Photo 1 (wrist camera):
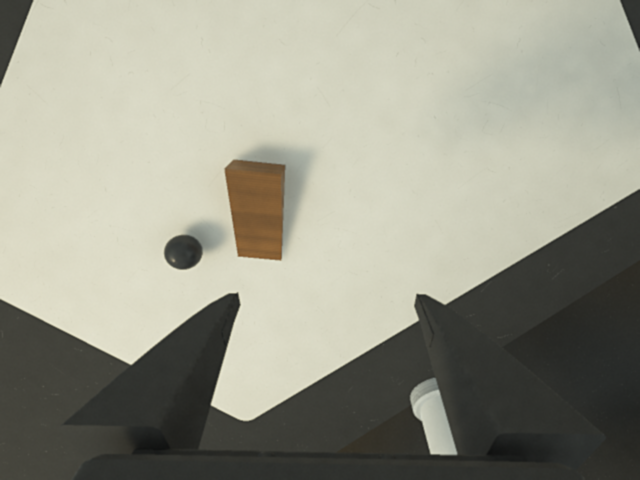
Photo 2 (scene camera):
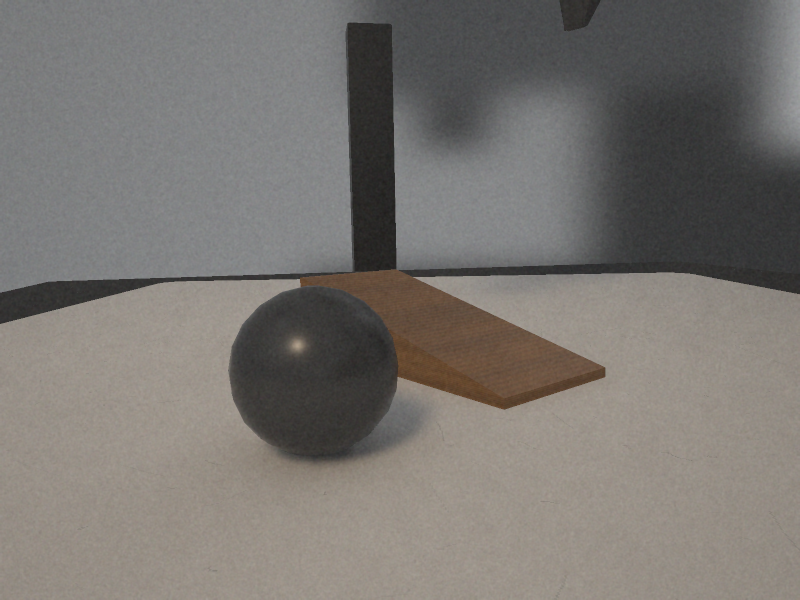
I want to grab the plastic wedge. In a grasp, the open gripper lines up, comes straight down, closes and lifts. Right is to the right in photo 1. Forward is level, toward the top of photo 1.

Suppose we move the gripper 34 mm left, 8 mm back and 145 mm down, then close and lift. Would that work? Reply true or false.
false

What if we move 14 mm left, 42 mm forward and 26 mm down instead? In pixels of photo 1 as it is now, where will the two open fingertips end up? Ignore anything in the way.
(215, 208) and (389, 207)

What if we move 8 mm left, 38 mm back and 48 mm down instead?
(251, 293) and (378, 294)

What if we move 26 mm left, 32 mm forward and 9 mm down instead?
(185, 240) and (369, 240)

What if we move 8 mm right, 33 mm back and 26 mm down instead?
(268, 308) and (409, 309)
